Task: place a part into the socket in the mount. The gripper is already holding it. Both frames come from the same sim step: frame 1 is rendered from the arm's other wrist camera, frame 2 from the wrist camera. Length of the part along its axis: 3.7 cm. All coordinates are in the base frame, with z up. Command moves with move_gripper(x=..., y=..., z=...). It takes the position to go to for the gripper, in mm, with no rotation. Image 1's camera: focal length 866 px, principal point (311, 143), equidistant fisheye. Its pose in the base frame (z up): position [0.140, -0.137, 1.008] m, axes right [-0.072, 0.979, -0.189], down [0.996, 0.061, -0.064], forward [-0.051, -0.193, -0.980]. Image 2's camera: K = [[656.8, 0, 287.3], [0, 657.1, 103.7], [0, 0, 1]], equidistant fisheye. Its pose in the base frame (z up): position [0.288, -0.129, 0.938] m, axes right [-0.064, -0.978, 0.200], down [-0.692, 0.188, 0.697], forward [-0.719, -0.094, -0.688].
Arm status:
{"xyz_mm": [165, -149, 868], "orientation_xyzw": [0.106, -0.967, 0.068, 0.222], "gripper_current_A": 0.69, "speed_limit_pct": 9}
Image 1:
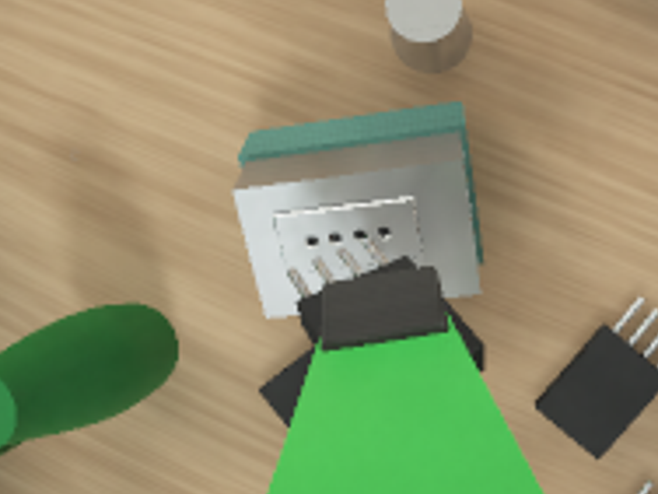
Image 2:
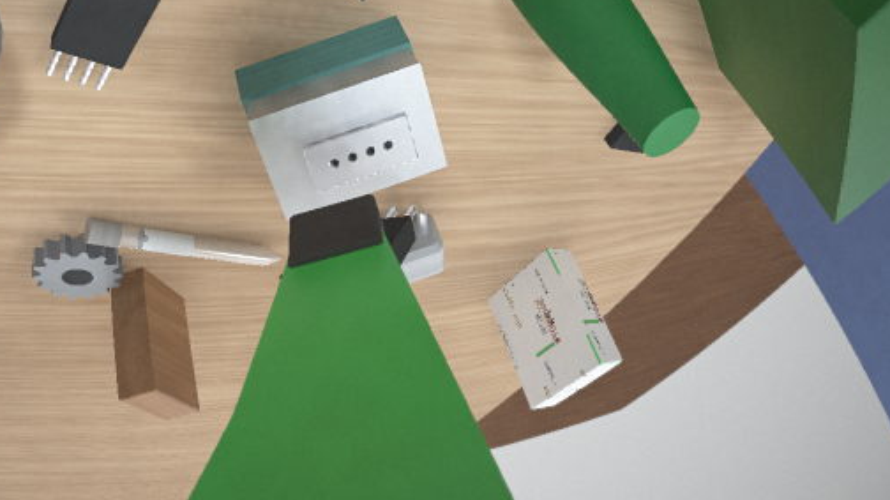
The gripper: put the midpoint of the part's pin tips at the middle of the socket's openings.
move_gripper(x=162, y=-149, z=847)
